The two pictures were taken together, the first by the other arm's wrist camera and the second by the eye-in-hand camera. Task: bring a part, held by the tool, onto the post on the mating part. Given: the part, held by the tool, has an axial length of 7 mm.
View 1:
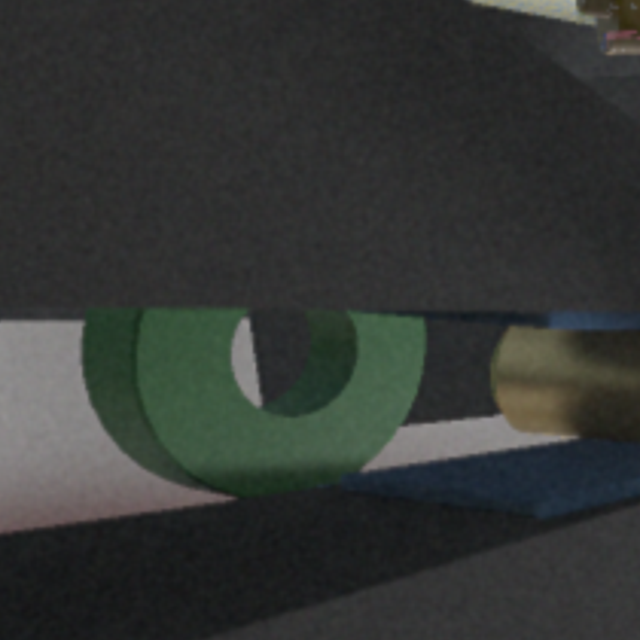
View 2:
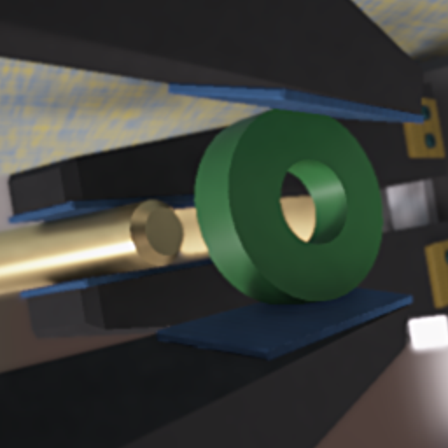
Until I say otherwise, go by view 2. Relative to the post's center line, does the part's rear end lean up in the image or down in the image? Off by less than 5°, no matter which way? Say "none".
none
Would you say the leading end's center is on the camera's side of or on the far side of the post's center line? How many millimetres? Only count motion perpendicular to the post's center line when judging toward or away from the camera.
Camera's side, 4.1 mm
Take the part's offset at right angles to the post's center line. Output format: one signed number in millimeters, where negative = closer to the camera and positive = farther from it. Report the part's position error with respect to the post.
-4.1
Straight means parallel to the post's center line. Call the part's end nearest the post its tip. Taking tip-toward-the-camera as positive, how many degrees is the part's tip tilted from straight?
-14 degrees
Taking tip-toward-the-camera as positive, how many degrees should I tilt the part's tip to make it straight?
14 degrees
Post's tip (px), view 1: [517, 370]
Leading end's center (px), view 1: [298, 351]
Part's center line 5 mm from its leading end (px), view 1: [260, 346]
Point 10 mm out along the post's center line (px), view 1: [409, 361]
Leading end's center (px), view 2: [283, 209]
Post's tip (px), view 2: [165, 231]
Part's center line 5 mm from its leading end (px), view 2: [307, 203]
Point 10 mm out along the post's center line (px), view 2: [219, 221]
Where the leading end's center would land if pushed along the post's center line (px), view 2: [144, 235]
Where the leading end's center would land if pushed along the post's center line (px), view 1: [542, 371]
